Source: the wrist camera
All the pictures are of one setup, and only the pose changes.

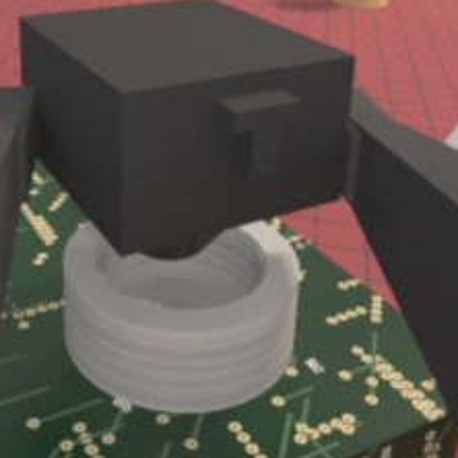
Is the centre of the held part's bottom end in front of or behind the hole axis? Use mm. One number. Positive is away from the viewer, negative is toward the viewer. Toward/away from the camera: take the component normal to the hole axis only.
4.9
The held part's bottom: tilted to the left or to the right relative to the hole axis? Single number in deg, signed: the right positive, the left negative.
0
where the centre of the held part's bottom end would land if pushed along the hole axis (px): (167, 239)

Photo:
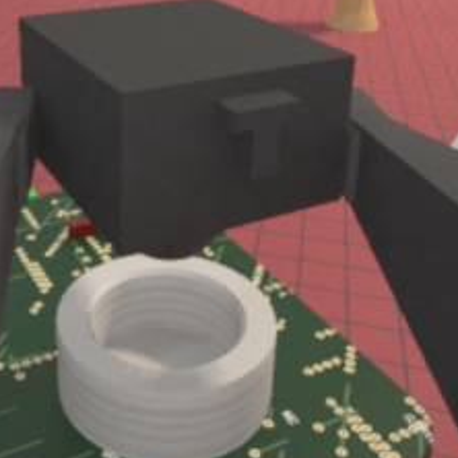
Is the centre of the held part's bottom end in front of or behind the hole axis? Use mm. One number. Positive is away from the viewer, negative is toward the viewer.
0.2
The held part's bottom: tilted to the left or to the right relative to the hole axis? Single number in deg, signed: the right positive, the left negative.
0
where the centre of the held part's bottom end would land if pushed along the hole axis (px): (165, 312)

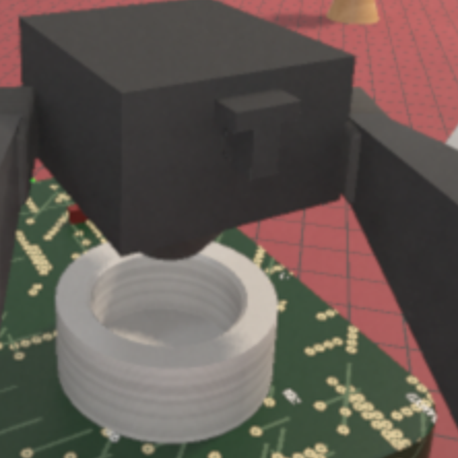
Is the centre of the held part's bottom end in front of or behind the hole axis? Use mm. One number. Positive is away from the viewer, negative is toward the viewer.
0.0
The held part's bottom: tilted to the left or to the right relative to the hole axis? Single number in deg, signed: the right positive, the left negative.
0
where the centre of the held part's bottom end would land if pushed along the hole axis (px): (166, 292)

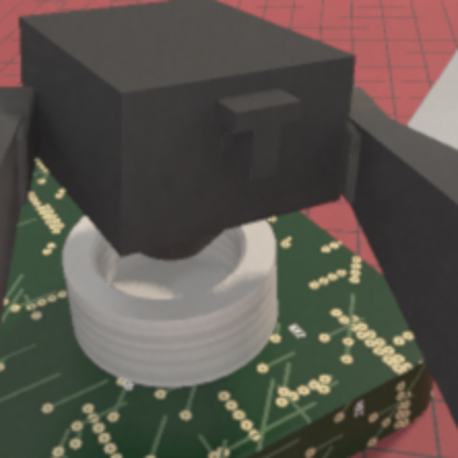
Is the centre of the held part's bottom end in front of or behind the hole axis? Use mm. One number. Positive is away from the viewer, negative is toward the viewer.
-6.3
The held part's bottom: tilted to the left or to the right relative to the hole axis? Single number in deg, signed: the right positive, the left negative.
-7
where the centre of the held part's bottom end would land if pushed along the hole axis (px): (170, 266)

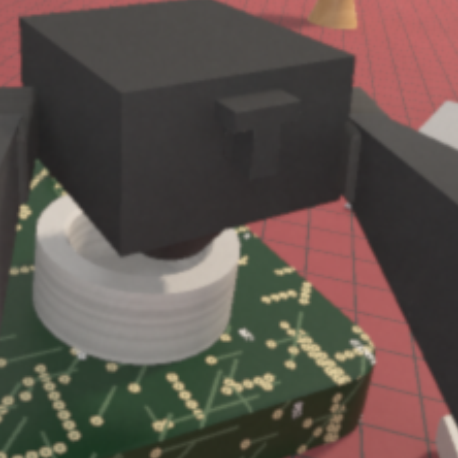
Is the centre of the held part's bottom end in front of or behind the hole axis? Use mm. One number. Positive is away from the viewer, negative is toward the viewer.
-13.0
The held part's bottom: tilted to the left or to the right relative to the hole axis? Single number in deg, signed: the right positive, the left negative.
5
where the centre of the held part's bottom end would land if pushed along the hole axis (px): (163, 273)

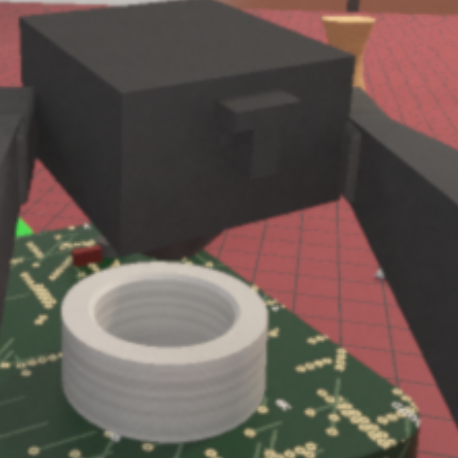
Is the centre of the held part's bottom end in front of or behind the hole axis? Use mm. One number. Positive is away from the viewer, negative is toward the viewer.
-10.7
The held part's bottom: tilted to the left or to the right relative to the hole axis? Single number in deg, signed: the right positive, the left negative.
-1
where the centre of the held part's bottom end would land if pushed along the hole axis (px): (165, 335)

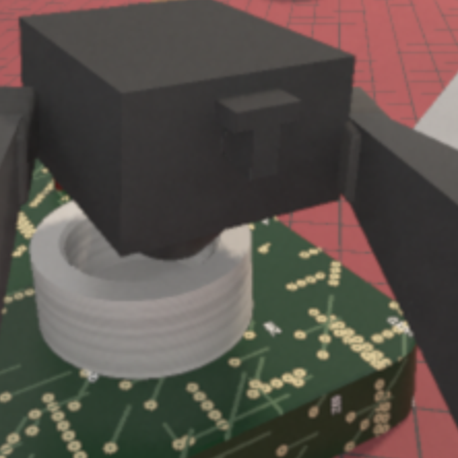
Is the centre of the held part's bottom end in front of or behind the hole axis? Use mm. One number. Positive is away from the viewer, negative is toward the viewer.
-3.3
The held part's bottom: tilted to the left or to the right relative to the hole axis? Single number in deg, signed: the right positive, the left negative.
-5
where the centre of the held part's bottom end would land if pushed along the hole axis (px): (167, 242)
